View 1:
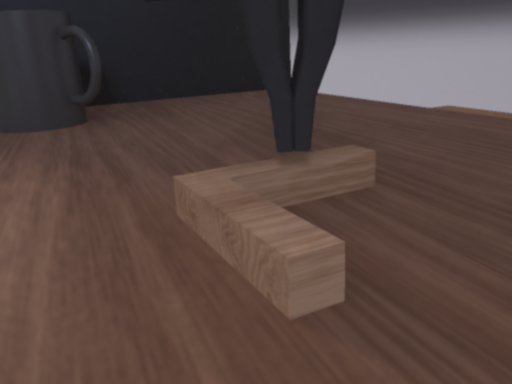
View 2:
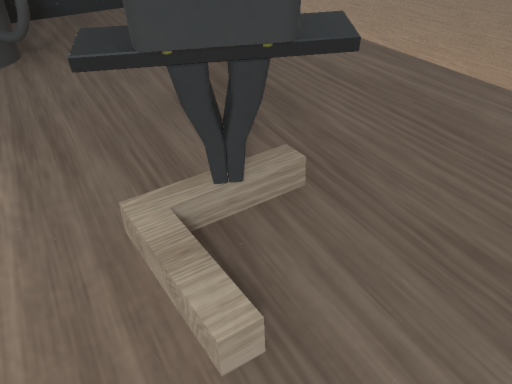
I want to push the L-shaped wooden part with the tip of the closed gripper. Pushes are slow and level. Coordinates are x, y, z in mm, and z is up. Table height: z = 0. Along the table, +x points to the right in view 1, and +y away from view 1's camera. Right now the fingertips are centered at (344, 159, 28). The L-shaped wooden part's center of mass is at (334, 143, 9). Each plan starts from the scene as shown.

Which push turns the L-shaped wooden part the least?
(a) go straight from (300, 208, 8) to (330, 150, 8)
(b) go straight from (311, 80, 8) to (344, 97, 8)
(a)
